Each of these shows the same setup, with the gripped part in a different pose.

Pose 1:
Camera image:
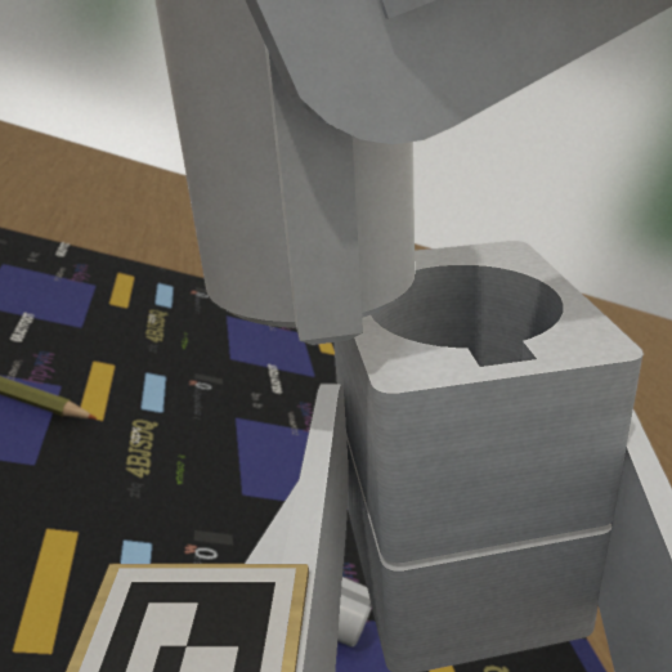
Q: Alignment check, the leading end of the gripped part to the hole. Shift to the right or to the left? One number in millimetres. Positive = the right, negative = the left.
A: 17

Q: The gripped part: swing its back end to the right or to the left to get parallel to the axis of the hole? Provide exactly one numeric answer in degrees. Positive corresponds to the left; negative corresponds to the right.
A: 0

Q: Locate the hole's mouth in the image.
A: (464, 301)

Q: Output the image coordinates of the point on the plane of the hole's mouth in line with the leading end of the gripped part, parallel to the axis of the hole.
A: (315, 320)

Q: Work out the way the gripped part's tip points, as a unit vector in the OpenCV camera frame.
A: [0.02, 0.85, 0.53]

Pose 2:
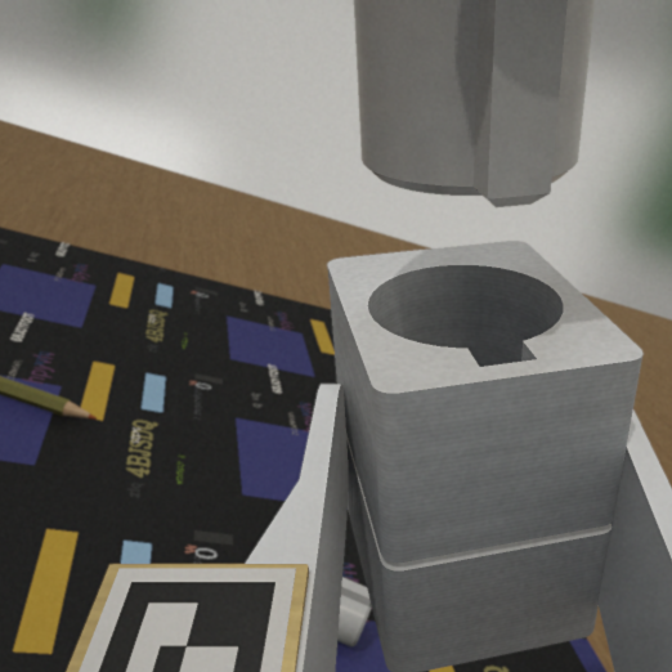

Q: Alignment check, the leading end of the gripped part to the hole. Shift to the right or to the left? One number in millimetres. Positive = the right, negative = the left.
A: 0

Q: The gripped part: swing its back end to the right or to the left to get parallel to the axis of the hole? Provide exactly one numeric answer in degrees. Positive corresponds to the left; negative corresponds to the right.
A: 0

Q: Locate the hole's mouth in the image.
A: (464, 301)

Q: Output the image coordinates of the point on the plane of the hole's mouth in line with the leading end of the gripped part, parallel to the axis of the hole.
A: (464, 301)

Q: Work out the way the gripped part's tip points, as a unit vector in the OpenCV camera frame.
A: [0.02, 0.85, 0.53]
